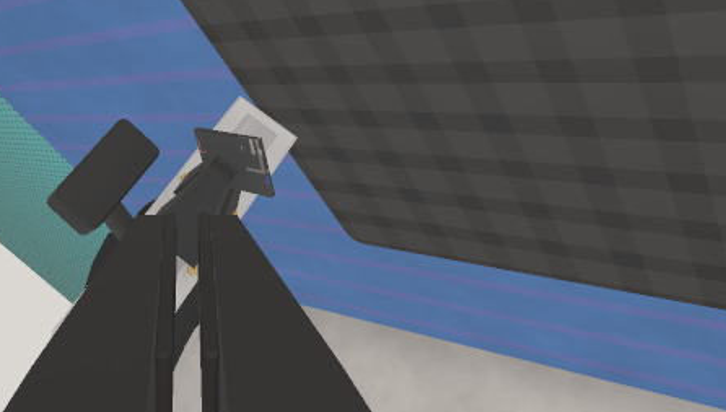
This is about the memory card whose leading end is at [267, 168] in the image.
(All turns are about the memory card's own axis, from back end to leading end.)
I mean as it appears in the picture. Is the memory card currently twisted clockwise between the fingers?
Yes

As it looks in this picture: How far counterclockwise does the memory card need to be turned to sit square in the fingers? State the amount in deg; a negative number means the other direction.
16

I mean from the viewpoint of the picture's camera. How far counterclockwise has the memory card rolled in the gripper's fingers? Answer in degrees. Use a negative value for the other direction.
-16
